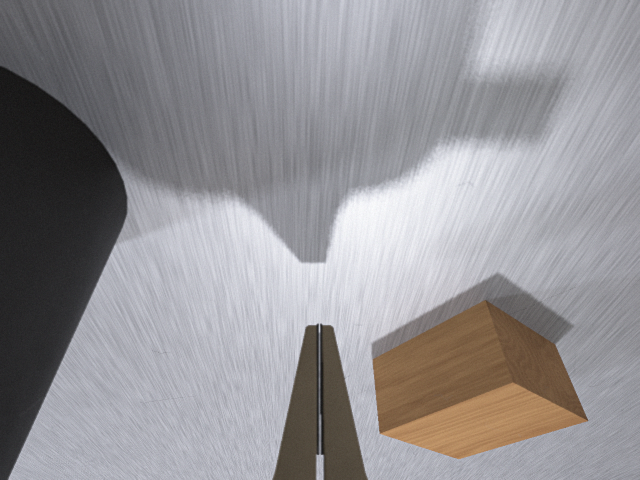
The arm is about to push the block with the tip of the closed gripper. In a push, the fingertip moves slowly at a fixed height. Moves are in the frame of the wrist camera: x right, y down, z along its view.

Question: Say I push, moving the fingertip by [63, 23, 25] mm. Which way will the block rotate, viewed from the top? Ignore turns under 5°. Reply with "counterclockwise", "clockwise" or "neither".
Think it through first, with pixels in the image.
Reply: The push goes from [319, 331] to [501, 383].
In the image, it goes mostly right.
The center of mass is at [470, 387]. Projected to the push's height, it's at [474, 401].
The push's line passes above the center of mass.
Pushing right, above the center of mass, turns it clockwise.
Answer: clockwise

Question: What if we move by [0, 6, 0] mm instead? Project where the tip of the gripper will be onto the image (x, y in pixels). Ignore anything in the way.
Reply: [319, 351]
